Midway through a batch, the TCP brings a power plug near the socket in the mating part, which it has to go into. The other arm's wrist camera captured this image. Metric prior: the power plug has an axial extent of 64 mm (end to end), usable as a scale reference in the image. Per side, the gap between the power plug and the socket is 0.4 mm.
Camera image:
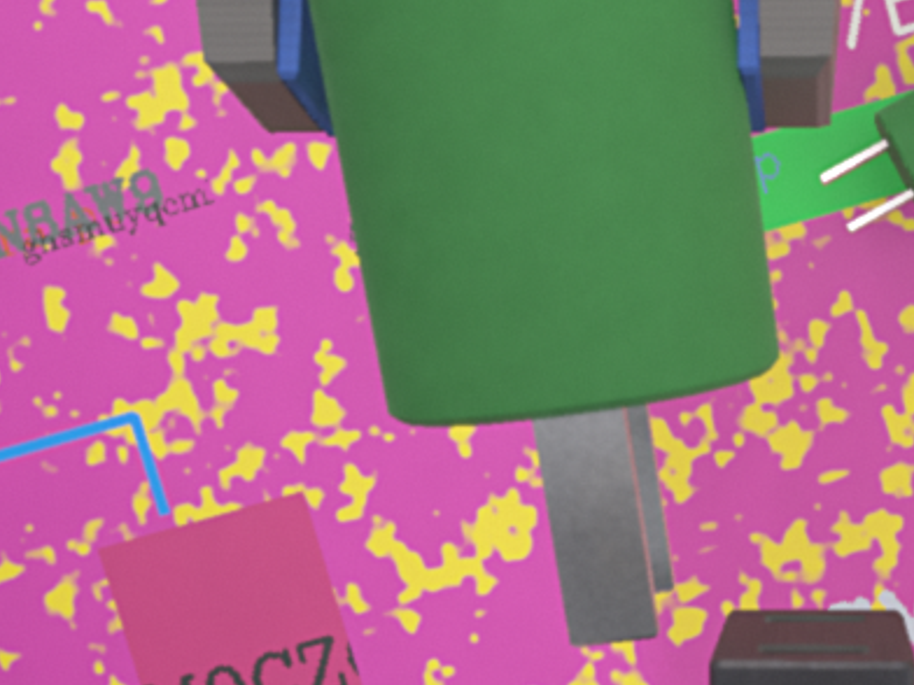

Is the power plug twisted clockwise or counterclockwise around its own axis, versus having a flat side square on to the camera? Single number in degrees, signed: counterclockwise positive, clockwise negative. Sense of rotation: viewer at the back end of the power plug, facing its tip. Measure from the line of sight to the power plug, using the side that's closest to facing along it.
-9.2

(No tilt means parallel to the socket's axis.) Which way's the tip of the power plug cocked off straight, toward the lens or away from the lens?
Away

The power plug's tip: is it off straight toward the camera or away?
Away, by 5.6°.

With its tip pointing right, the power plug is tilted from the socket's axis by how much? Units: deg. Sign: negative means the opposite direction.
7.7

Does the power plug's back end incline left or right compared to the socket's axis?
left

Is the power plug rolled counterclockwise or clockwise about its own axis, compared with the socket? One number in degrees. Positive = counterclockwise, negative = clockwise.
0.0

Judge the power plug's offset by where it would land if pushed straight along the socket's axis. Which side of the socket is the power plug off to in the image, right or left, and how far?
Left, 14.1 mm

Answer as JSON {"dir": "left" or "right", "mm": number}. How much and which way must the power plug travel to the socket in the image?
{"dir": "right", "mm": 14.1}

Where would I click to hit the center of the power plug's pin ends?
[626, 617]

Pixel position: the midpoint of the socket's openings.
[814, 632]

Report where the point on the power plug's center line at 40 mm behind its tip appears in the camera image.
[537, 66]

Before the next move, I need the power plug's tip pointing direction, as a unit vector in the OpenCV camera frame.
[0.13, 0.96, 0.23]

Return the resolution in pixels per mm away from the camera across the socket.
2.5

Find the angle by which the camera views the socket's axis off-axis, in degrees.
79.6 degrees

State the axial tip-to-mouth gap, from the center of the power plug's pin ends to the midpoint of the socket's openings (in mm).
1.2 mm

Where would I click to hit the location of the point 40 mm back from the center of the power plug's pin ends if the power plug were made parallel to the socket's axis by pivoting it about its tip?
[618, 68]

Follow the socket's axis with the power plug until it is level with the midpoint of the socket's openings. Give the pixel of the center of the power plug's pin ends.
[626, 633]
